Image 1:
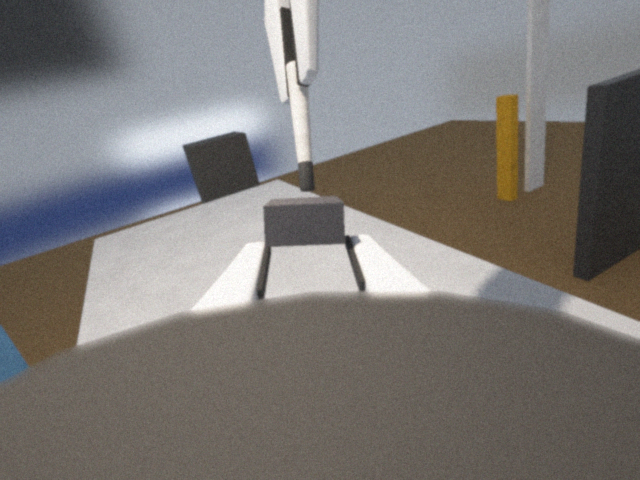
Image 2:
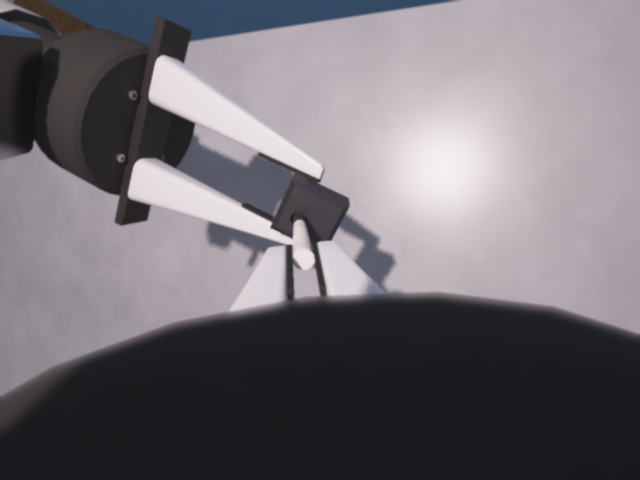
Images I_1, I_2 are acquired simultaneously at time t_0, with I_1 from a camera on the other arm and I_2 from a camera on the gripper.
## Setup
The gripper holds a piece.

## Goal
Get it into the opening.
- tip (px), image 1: (307, 190)
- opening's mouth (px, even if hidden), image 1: (313, 199)
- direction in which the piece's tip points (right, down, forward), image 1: [0.09, 0.99, -0.08]
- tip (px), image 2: (299, 218)
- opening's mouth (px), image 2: (296, 219)
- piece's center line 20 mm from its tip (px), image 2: (300, 233)
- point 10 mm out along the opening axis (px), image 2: (295, 226)
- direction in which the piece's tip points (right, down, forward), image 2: [-0.08, -0.36, 0.93]
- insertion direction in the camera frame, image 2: [0.02, -0.37, 0.93]
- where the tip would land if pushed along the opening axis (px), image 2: (299, 216)
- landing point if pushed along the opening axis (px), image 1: (308, 199)
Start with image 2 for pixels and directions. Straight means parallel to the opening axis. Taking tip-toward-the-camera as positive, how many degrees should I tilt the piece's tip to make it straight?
2.0 degrees
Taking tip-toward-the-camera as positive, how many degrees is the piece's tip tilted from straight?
-2.0 degrees
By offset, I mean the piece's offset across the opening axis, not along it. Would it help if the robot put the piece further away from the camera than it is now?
Yes
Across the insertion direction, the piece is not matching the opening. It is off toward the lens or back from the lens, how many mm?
Toward the lens, 1.6 mm.
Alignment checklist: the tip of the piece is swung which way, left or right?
left
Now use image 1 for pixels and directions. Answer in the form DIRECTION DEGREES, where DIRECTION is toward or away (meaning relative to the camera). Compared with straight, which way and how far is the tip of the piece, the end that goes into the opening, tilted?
toward 5.3
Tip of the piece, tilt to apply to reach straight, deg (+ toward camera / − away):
-5.3°
